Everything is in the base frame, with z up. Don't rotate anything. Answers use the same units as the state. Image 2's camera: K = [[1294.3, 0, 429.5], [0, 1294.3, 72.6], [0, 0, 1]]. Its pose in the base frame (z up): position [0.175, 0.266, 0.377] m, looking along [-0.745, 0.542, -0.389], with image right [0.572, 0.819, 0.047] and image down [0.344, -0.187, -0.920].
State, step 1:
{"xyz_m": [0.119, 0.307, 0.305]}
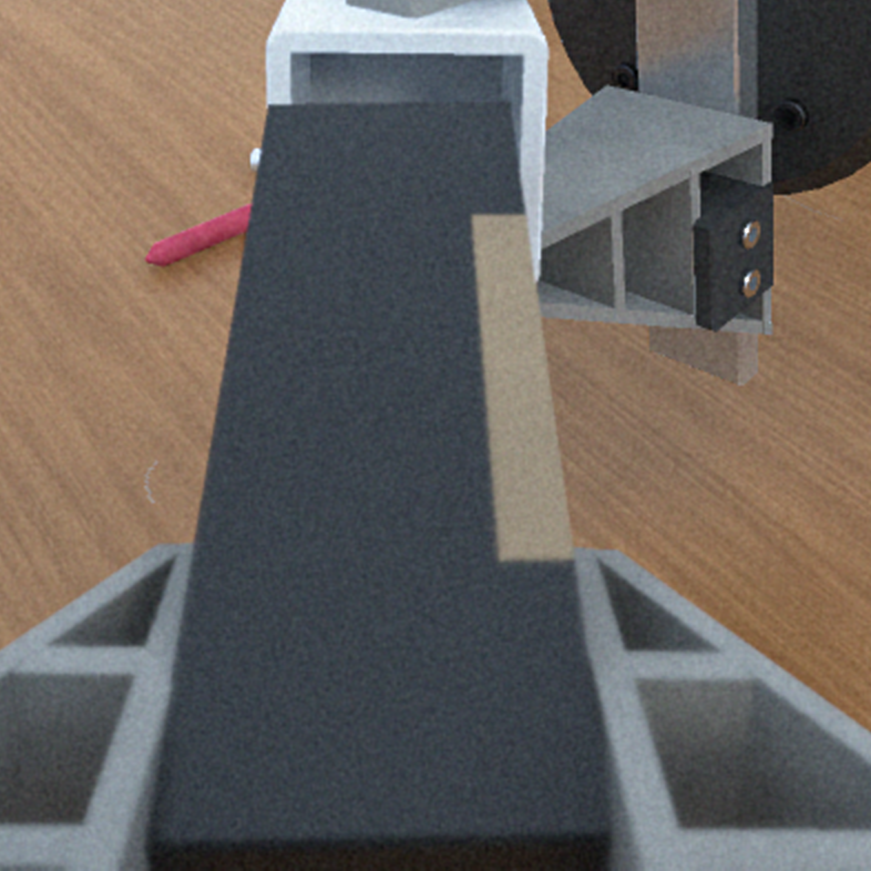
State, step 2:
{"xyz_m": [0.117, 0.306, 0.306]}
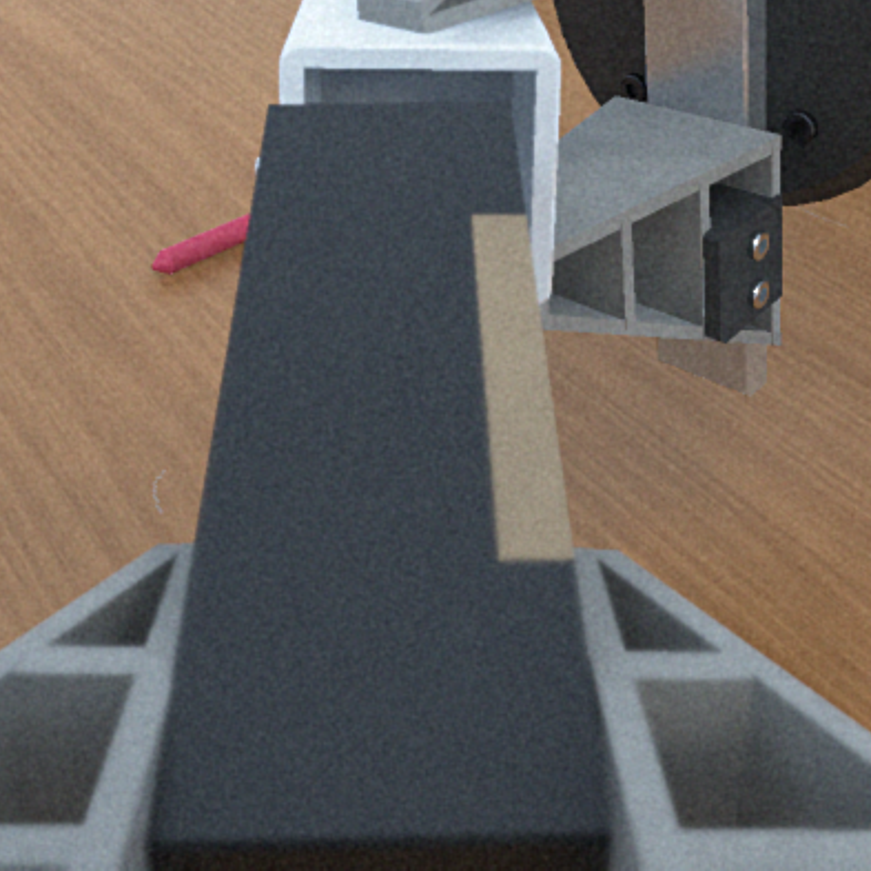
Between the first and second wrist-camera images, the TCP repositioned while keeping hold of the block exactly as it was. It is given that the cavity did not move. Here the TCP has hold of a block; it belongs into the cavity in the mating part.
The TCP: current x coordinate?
0.117
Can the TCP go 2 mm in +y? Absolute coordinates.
[0.117, 0.308, 0.306]
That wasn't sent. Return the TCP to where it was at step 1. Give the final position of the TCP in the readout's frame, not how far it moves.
[0.119, 0.307, 0.305]
